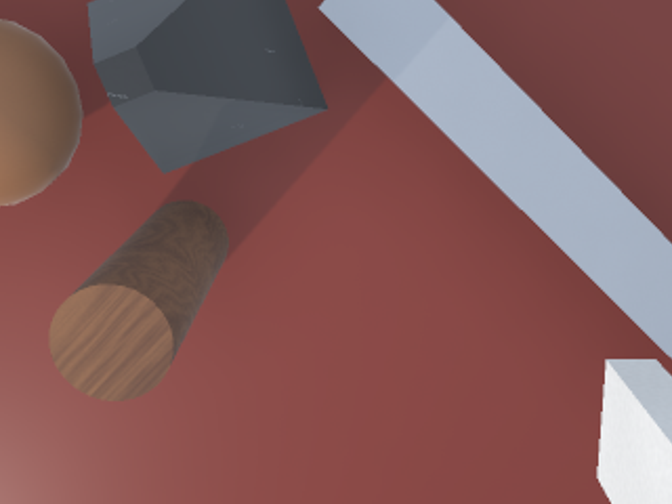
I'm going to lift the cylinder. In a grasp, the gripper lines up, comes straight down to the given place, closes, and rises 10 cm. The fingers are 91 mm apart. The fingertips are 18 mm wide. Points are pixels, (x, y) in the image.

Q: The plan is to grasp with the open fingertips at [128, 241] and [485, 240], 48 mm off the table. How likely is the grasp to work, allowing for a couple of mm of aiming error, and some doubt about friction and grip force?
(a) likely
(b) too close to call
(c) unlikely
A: c
